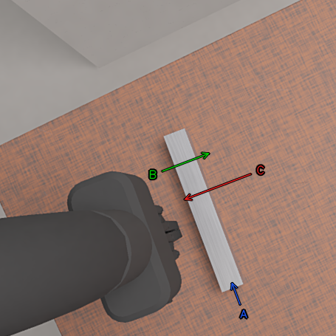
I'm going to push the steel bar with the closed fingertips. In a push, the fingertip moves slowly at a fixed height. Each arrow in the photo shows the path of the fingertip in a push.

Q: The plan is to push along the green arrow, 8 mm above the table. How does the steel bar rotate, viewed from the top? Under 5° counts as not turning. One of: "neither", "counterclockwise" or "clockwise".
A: clockwise
